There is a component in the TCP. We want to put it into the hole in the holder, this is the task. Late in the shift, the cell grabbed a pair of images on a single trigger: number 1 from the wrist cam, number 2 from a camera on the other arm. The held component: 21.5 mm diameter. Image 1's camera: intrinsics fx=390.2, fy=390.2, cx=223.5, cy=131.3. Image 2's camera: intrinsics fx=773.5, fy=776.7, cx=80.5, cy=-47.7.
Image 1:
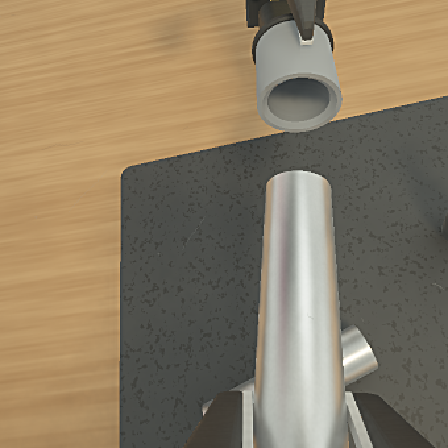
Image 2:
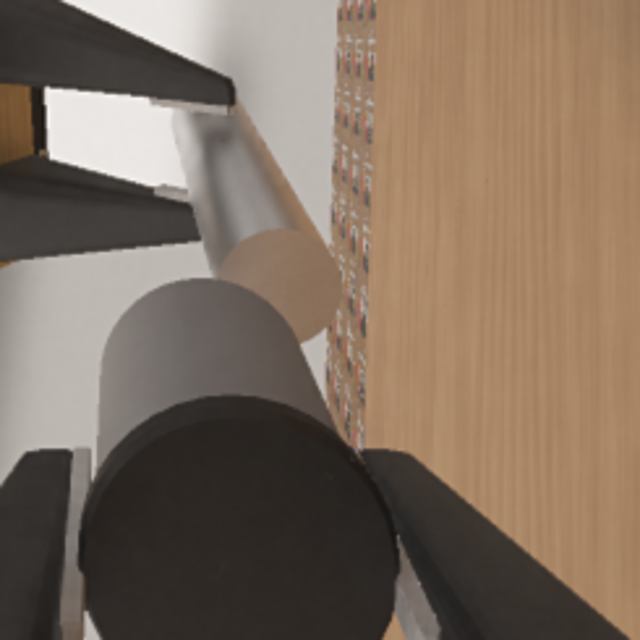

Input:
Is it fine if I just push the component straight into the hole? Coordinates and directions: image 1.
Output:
Not yet. Tilt the component's tail end 5° to the right, pivoting on its leading end. Move the component 3.5 mm to the right and 15.5 mm nearer to the camera. Then push it straight in.
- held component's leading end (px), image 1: (298, 189)
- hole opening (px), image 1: (299, 105)
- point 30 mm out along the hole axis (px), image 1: (307, 177)
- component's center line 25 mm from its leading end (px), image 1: (298, 260)
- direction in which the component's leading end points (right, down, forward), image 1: [0.12, -0.75, 0.66]
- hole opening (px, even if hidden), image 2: (202, 380)
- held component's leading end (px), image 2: (279, 288)
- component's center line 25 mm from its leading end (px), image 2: (251, 222)
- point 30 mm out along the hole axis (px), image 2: (184, 283)
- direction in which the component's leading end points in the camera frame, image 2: [-0.03, 0.11, -0.99]
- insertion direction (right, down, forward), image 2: [-0.05, 0.03, -1.00]
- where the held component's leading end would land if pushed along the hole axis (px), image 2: (315, 368)
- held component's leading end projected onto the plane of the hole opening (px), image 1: (292, 134)
